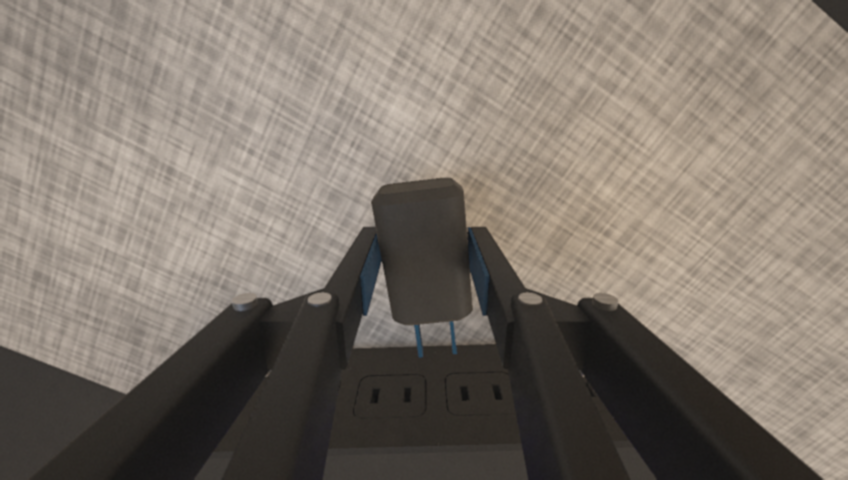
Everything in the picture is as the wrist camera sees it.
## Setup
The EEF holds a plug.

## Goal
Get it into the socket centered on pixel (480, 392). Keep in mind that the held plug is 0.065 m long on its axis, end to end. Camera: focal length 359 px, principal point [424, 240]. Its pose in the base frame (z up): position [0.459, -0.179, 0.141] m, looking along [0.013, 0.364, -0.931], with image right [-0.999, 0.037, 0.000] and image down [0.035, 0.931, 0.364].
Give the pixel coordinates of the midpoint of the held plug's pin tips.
[437, 350]
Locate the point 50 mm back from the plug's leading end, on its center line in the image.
[421, 228]
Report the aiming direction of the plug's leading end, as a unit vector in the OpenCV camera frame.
[0.12, 0.91, 0.39]
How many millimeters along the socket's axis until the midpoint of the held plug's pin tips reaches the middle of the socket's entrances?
19 mm
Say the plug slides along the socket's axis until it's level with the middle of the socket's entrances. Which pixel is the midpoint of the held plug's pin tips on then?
[438, 389]
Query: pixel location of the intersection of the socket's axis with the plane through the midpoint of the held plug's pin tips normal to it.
[481, 353]
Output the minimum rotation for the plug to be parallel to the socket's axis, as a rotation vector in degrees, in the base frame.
[2, 0, -5]
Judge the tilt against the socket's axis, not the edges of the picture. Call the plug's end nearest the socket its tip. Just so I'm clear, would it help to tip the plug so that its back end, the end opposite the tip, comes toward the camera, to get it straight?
No
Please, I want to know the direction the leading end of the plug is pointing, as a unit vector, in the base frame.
[-0.08, 1.00, -0.03]
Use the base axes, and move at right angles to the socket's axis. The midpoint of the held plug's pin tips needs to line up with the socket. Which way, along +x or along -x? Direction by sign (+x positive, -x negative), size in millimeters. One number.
-16
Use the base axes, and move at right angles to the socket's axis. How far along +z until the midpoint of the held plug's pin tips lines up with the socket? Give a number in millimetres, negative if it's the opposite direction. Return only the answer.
2
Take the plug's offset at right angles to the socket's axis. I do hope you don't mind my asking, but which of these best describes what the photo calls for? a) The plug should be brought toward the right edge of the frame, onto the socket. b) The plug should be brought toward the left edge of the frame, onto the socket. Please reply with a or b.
a
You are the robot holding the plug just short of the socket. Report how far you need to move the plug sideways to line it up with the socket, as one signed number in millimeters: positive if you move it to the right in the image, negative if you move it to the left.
+17 mm
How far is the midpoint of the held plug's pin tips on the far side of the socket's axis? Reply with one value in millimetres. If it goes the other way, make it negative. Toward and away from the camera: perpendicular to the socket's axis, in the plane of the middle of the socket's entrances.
1
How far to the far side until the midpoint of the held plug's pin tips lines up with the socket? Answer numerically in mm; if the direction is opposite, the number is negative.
-1
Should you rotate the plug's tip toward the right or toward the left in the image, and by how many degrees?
Toward the left, 4°
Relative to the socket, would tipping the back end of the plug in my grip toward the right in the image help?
Yes
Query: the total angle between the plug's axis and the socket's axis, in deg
5°
